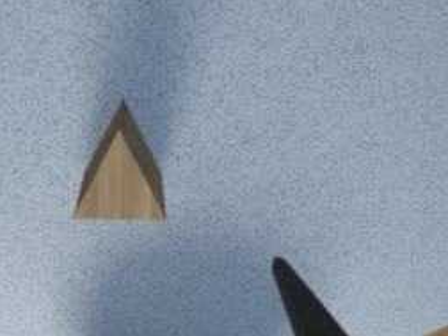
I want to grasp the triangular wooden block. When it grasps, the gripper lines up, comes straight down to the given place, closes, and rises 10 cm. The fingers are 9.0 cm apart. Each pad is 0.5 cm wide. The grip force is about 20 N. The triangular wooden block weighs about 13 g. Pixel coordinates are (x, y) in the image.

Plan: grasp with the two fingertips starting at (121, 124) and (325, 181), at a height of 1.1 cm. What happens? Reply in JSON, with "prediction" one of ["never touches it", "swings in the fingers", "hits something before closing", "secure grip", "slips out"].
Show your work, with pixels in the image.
Way in: a finger hits the triangular wooden block at (113, 144).
Answer: {"prediction": "hits something before closing"}
